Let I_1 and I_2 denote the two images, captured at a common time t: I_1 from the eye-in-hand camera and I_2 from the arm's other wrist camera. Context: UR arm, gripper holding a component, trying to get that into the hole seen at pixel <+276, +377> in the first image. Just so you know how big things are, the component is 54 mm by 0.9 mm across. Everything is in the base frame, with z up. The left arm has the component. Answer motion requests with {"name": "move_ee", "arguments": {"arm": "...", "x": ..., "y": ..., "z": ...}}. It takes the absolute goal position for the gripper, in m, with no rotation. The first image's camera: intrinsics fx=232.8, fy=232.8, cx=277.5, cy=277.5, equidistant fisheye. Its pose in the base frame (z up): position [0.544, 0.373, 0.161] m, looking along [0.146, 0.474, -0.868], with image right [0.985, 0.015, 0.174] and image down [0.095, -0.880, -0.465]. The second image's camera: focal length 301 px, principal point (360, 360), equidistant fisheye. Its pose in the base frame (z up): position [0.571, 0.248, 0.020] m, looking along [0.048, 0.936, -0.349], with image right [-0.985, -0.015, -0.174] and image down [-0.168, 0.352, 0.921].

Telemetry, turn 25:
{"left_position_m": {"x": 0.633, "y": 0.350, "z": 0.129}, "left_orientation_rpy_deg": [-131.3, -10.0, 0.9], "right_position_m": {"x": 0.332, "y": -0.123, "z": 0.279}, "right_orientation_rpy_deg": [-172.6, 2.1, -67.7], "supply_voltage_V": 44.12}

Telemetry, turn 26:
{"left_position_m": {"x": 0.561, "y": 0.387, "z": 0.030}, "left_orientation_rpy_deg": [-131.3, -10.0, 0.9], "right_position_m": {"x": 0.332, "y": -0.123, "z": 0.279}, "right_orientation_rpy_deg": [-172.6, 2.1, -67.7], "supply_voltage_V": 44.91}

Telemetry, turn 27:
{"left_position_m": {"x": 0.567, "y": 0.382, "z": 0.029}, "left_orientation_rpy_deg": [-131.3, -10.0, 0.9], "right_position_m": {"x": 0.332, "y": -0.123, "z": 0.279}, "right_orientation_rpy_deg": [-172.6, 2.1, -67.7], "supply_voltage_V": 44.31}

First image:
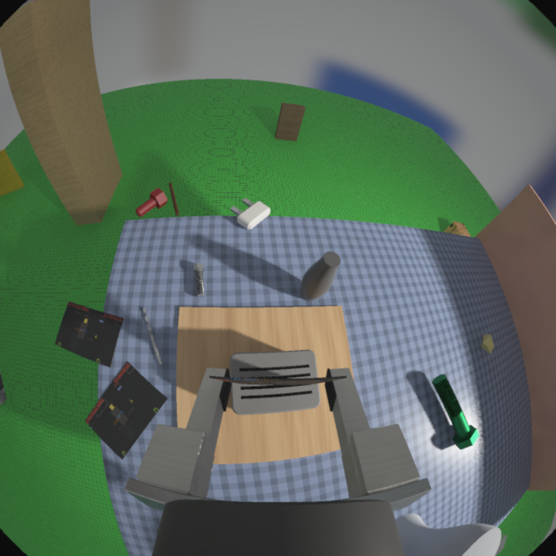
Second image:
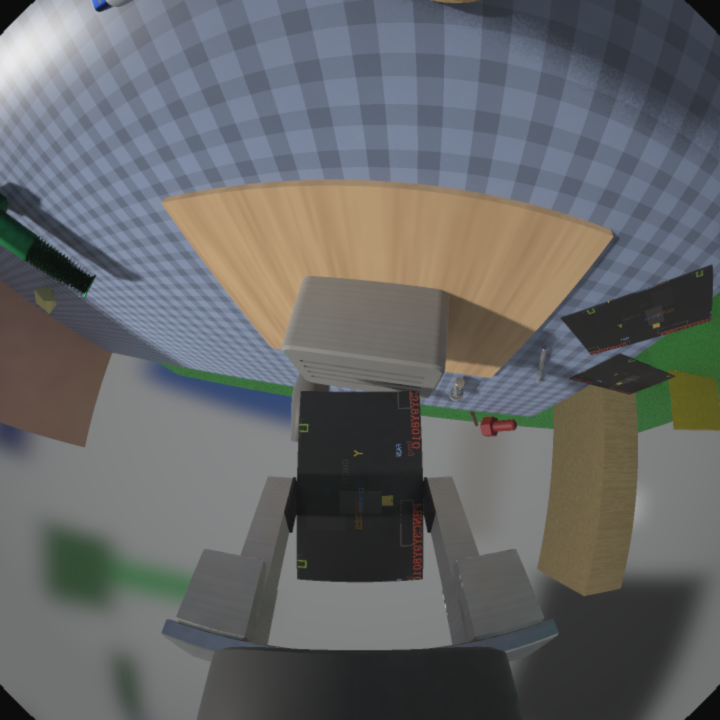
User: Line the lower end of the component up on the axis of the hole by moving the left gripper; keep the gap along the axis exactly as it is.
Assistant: {"name": "move_ee", "arguments": {"arm": "left", "x": 0.567, "y": 0.388, "z": 0.029}}
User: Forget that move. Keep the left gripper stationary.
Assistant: {"name": "move_ee", "arguments": {"arm": "left", "x": 0.567, "y": 0.382, "z": 0.029}}
